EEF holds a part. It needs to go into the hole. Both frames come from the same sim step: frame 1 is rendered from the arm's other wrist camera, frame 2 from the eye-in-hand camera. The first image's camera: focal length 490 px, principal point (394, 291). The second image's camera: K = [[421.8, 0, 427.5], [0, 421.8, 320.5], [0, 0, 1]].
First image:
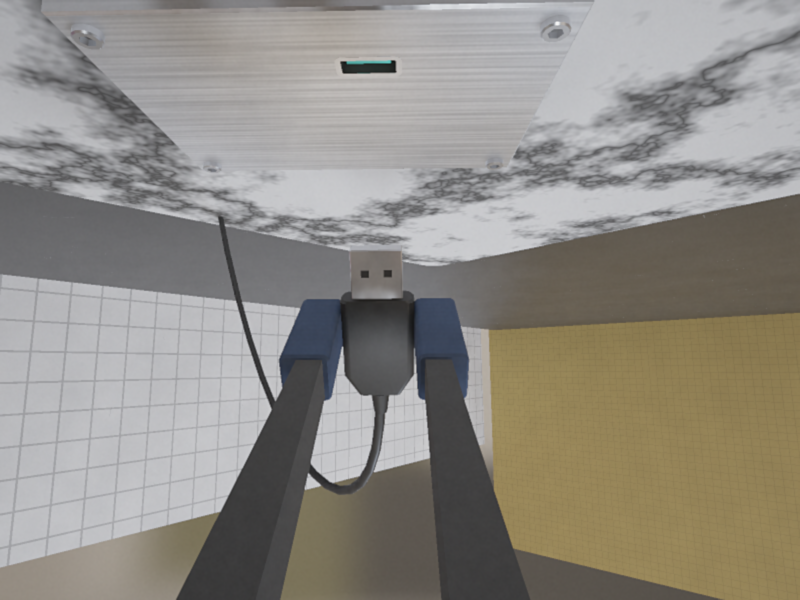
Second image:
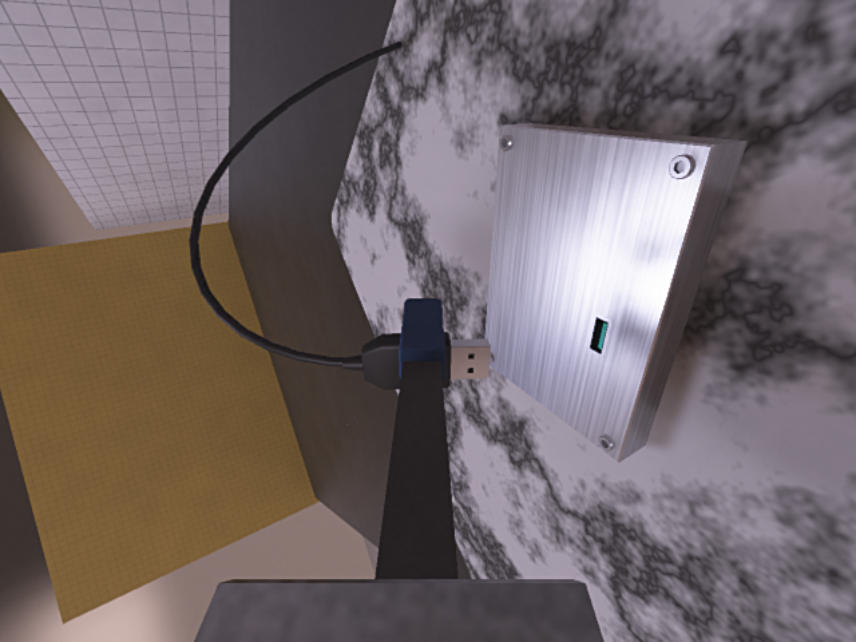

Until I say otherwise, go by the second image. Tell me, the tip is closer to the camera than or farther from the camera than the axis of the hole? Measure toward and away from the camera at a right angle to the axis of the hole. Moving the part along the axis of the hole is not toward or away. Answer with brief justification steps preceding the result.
The second image: tip at (488, 358), hole at (598, 335)
The first image: tip at (375, 247), hole at (368, 67)
Let g be the gap along the axis, d the offset away from the second image's camera, and s the offset downward in the second image
s ≈ -6.3 mm
In the second image it looks 31.7 mm out along the axis: 0.67 g + 0.74 d + 0.02 s = 31.7
In the first image it looks 1.7 mm across the axis (right is positive): 0.74 d + 0.68 s = 1.7
Solving: g = 38.6 mm, d = 8.1 mm
Final answer: Farther
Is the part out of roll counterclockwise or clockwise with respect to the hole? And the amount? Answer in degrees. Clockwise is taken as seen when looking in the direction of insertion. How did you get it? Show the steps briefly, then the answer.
Across its tip, its midline runs from (487, 374) to (489, 342)
Matched to the hole, that would run from (487, 374) to (489, 342)
So it's rolled about 0°
Final answer: 0 degrees
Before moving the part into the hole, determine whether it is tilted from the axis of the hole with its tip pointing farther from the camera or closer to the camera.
Closer
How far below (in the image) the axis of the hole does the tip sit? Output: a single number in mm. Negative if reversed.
-6.3
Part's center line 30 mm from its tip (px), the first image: (379, 362)
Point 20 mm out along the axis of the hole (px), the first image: (368, 152)
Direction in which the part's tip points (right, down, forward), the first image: [-0.02, -0.93, -0.35]
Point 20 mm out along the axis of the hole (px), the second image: (556, 353)
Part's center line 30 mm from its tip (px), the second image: (390, 361)
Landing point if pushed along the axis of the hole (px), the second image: (573, 325)
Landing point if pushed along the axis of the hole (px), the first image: (375, 92)
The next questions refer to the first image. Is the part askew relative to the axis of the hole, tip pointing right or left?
Left
